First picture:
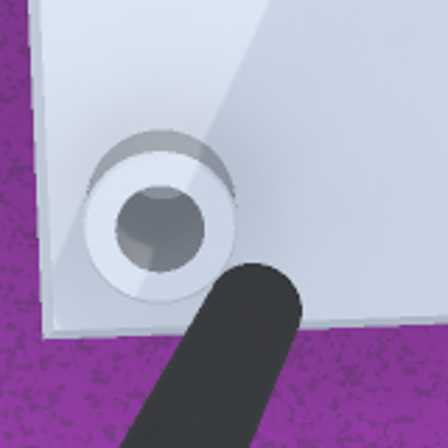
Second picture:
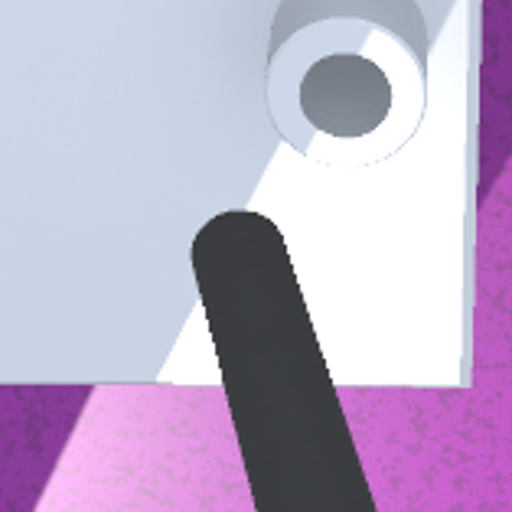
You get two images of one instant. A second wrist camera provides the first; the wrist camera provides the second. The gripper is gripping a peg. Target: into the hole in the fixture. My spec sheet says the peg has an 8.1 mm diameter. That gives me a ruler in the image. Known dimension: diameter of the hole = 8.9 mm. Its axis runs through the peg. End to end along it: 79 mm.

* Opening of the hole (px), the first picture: (160, 229)
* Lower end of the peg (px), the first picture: (254, 308)
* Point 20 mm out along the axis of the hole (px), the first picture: (158, 281)
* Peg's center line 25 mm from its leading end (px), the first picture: (197, 425)
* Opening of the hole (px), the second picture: (345, 96)
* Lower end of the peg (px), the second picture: (238, 253)
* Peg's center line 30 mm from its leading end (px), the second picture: (294, 439)
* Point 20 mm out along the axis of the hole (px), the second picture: (339, 199)
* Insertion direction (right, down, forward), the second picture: [0.00, -0.62, 0.79]
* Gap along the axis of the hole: 29.6 mm
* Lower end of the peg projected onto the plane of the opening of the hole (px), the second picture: (259, 95)
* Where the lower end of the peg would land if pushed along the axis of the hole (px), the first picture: (242, 226)

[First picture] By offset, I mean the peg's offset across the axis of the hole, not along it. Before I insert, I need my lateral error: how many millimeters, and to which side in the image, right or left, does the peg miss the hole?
8.2 mm, right

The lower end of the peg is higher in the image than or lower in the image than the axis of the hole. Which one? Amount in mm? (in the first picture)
Higher, 0.1 mm

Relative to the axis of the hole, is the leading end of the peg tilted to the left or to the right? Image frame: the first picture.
Right

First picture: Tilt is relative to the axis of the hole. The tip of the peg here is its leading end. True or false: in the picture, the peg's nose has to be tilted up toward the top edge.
False
